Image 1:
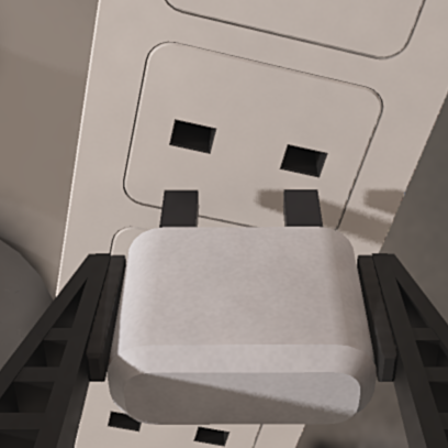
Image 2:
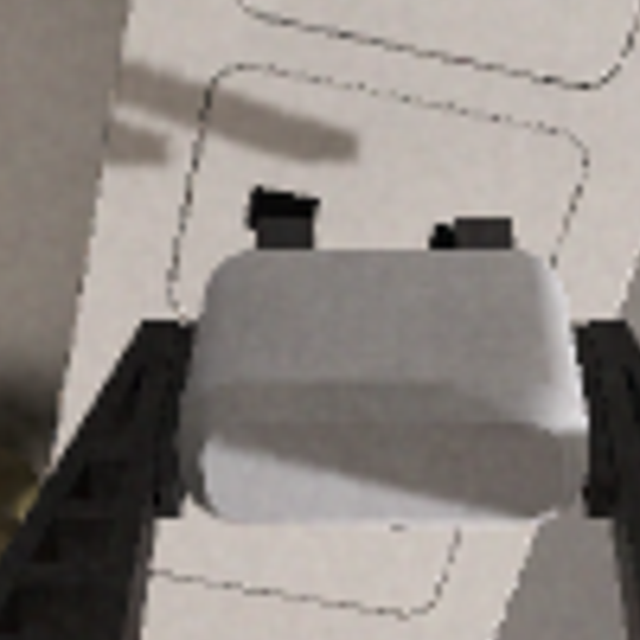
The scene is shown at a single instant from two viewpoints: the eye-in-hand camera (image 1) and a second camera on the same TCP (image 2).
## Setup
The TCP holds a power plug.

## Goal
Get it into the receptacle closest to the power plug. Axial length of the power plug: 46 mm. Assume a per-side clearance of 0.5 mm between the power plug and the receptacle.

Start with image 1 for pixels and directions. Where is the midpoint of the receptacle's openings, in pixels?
[248, 149]

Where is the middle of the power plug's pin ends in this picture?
[241, 196]

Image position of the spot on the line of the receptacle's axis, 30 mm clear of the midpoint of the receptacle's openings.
[247, 243]

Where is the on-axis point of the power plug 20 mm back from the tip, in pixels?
[241, 269]

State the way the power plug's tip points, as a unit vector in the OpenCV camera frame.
[0.00, -0.58, 0.81]

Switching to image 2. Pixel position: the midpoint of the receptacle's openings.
[372, 231]

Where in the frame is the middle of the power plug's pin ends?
[384, 232]

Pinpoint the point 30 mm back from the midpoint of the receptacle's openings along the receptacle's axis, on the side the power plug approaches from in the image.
[375, 377]

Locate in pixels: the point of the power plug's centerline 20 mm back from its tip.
[384, 321]

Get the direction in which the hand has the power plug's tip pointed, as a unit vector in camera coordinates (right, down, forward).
[0.00, -0.50, 0.86]

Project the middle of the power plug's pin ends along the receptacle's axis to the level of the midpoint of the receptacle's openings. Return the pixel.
[383, 193]

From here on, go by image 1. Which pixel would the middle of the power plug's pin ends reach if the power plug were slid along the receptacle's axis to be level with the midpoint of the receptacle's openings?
[241, 171]

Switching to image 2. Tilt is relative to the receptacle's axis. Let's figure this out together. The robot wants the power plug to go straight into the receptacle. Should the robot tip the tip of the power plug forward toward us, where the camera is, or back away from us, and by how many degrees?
Forward toward us, 3 degrees.

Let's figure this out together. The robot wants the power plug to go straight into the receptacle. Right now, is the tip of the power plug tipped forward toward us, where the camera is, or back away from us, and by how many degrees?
Back away from us, 3 degrees.

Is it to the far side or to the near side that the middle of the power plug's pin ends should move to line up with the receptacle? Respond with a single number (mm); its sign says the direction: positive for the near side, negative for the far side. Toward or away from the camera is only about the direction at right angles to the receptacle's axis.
-5

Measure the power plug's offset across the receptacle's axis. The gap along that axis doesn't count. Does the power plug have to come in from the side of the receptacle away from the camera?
No

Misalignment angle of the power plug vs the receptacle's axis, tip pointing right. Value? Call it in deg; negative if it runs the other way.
1

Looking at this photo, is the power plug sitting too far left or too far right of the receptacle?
It's sitting too far right.

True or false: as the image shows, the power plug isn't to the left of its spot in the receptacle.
True

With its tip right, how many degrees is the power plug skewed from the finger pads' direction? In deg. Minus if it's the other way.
0

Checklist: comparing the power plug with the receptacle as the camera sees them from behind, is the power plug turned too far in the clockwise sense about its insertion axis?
No

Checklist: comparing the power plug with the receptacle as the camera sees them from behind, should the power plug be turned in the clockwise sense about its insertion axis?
Yes

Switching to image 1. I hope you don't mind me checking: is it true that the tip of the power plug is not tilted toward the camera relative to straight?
No

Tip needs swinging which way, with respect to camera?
Away from the camera.
